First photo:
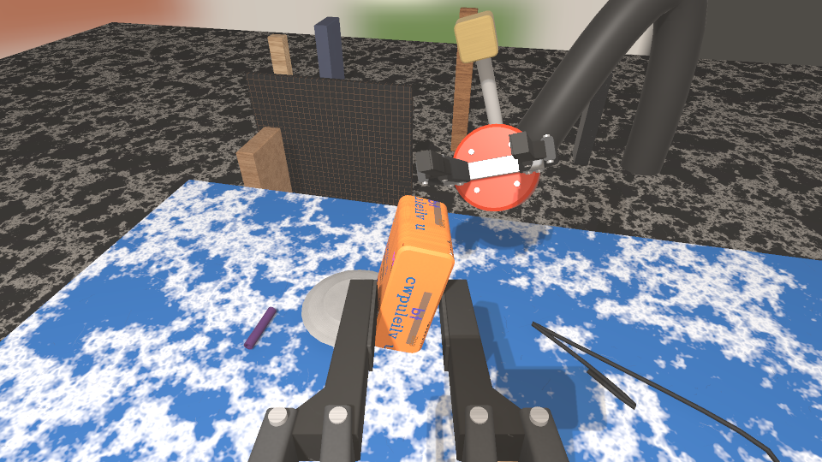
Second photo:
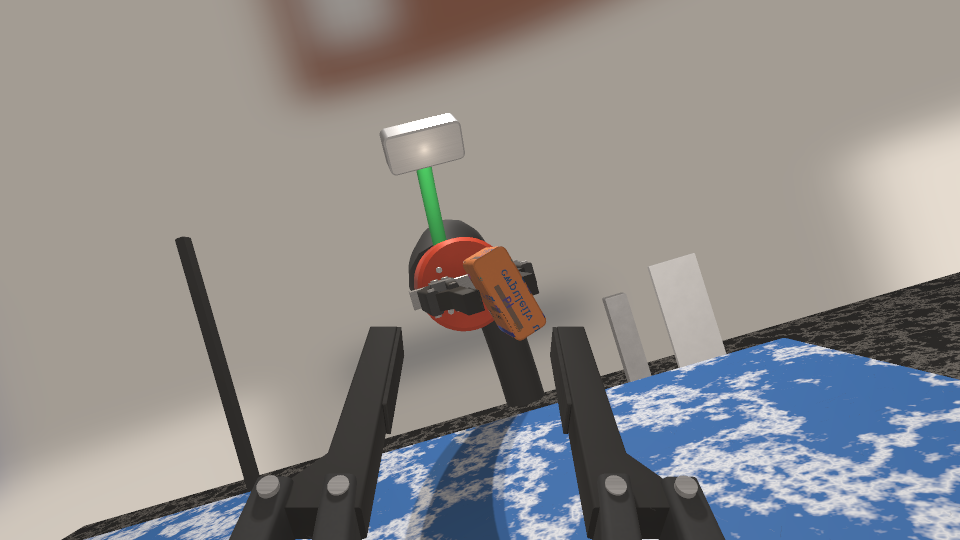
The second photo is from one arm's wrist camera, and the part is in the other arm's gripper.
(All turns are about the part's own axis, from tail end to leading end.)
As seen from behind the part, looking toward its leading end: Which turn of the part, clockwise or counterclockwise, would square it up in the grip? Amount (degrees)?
Counterclockwise, 15°
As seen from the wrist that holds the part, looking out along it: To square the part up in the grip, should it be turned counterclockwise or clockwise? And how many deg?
Counterclockwise, 15°
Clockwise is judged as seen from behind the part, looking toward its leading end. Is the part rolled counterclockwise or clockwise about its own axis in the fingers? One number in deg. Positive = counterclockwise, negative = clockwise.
-15
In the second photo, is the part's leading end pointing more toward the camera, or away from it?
Toward
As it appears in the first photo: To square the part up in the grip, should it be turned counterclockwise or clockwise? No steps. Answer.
Counterclockwise
